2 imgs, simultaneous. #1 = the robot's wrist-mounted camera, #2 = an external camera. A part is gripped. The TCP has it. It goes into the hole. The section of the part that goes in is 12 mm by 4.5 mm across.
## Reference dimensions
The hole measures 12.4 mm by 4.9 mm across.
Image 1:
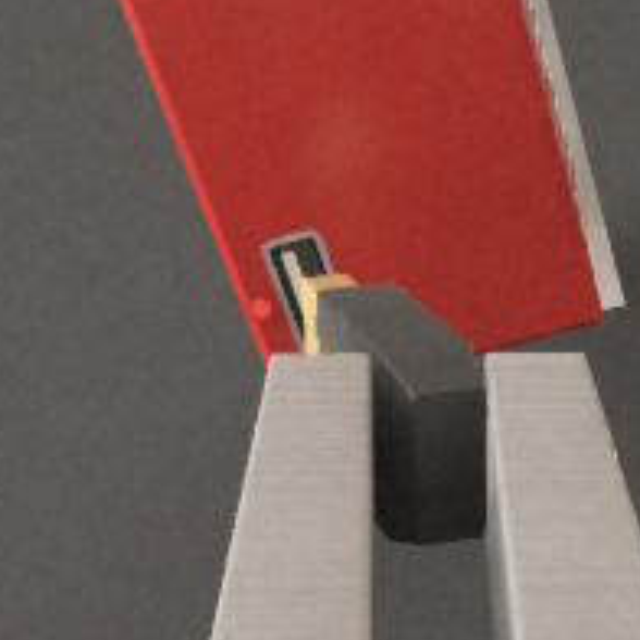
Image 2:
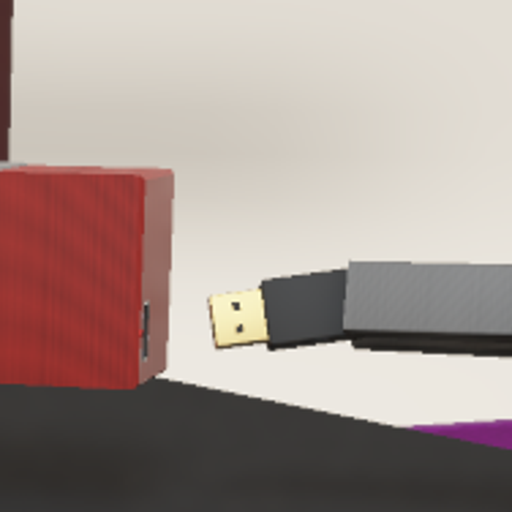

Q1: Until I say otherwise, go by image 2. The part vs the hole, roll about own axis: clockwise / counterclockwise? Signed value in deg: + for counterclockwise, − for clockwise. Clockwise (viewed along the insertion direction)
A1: -17

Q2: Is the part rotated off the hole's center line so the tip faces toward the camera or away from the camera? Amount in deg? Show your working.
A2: If it were straight, the part would be seen about 80° from end-on
It's seen about 98° from end-on
Its tail end leans 98 - 80 = 18° away from the camera, so its tip points toward the camera
=> toward, 18 degrees

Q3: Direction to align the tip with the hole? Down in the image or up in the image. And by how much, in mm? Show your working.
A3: Tip at [212, 323], hole at [145, 331]
Gap along the axis ≈ 14.7 mm
Pushed straight in, it lands at [148, 320]
Its miss has a component of 10.7 px up in the image
Scale that way ≈ 4.37 px/mm
Offset = 10.7 / 4.37 = 2.4 mm
=> down, 2.4 mm

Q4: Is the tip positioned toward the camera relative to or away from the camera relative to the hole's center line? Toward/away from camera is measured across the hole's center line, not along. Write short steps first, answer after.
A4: Image 2: tip at [212, 323], hole at [145, 331]
Image 1: tip at [327, 337], hole at [309, 294]
Let g be the gap along the axis, d the offset away from image 2's camera, and s the offset downward in image 2
s ≈ -2.5 mm
In image 2 it looks 15.0 mm out along the axis: 0.98 g + 0.2 d = 15.0
In image 1 it looks 2.0 mm across the axis (right is positive): 0.96 d + 0.28 s = 2.0
Solving: g = 14.7 mm, d = 2.8 mm
=> away
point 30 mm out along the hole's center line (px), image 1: [299, 449]
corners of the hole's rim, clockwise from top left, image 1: [267, 248], [313, 235], [350, 338], [306, 350]
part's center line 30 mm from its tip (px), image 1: [416, 429]
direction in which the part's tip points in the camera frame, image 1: [-0.27, -0.33, 0.91]
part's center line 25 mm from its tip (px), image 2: [320, 308]
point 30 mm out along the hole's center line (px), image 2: [276, 336]
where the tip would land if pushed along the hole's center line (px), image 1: [331, 268]

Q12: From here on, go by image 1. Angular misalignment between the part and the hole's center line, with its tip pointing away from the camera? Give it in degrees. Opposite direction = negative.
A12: 15

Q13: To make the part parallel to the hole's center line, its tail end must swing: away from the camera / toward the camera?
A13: away

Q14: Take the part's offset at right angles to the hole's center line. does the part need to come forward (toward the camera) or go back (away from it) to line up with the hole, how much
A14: back, 3.1 mm

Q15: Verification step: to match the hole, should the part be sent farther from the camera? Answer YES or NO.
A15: YES
